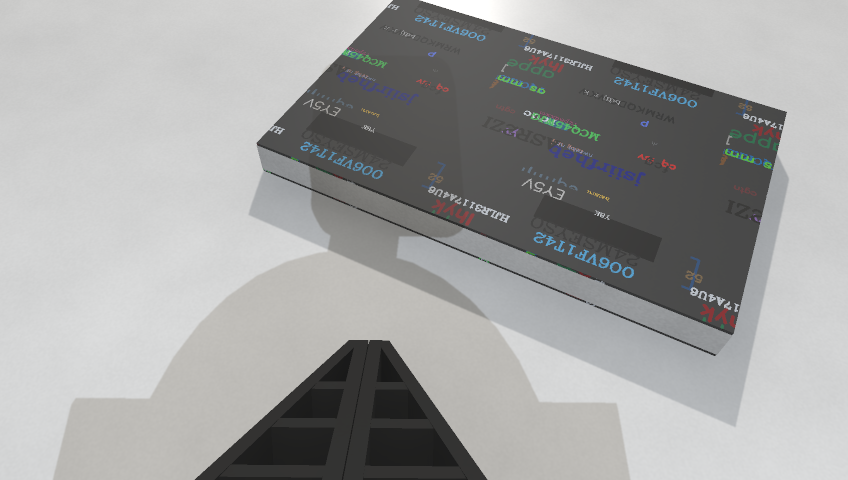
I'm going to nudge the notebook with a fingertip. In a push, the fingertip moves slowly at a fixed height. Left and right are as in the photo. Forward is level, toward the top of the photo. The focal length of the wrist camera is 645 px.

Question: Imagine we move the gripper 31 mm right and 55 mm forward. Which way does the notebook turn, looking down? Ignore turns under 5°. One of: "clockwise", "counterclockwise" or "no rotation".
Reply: no rotation

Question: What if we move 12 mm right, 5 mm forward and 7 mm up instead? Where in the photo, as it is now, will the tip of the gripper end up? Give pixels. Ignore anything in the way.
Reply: [423, 329]

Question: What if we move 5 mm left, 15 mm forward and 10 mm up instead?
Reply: [349, 284]
